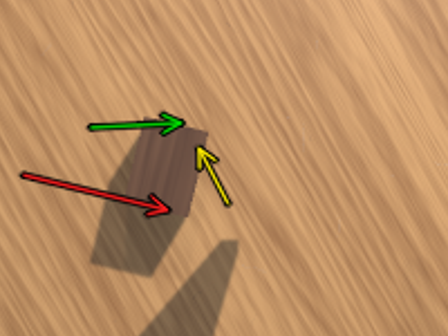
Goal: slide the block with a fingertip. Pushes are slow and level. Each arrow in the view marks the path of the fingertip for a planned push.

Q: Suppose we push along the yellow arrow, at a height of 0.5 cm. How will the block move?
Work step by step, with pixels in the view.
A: The push goes from (228, 203) to (199, 148).
In the view, it goes mostly up.
The center of mass is at (166, 168).
The push's line passes right of the center of mass.
Pushing up, right of the center of mass, turns it counterclockwise.
Answer: It slides, and turns counterclockwise by about 25° (seen from above).
